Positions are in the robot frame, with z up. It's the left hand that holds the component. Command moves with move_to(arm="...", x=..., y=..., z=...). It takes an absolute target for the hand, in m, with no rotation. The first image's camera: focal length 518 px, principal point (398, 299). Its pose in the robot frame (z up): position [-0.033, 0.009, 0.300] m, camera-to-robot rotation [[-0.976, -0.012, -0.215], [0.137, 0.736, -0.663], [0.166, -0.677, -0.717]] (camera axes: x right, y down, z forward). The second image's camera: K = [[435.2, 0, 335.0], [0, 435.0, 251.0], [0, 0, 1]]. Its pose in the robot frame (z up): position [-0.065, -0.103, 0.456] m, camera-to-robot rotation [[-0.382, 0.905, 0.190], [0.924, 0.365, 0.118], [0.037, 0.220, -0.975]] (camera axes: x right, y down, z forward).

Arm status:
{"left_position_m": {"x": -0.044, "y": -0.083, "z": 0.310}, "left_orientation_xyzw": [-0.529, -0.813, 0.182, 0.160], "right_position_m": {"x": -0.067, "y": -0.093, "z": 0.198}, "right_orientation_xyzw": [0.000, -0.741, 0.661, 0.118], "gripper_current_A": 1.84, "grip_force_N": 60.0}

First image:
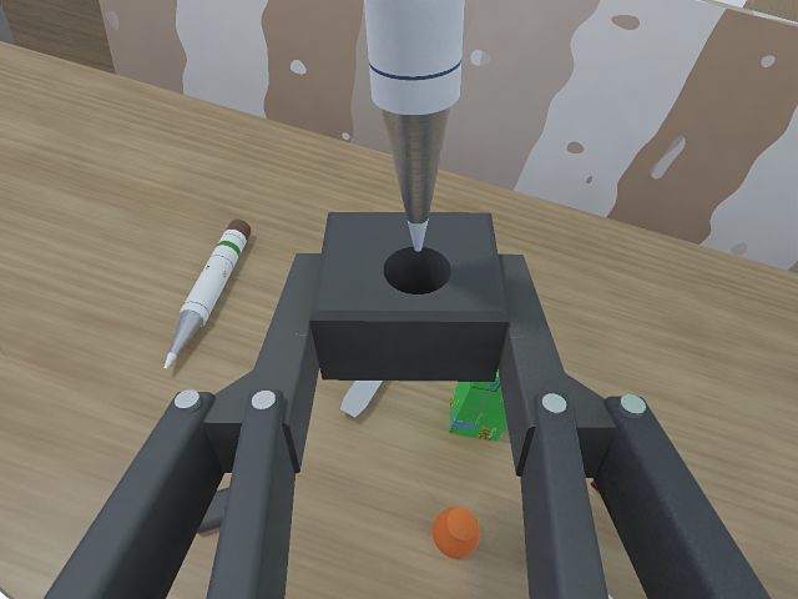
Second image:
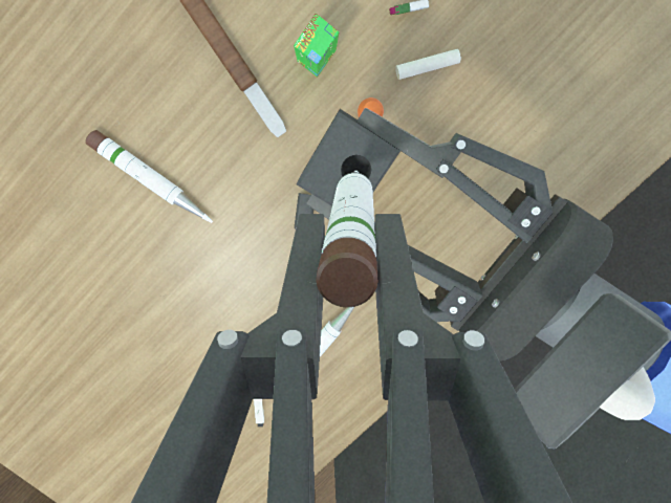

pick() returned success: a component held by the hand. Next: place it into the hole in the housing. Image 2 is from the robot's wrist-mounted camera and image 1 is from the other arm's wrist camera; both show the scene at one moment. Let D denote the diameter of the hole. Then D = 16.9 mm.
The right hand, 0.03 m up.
move_to(arm="right", x=-0.067, y=-0.093, z=0.228)
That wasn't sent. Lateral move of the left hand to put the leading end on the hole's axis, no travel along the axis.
move_to(arm="left", x=-0.044, y=-0.083, z=0.310)
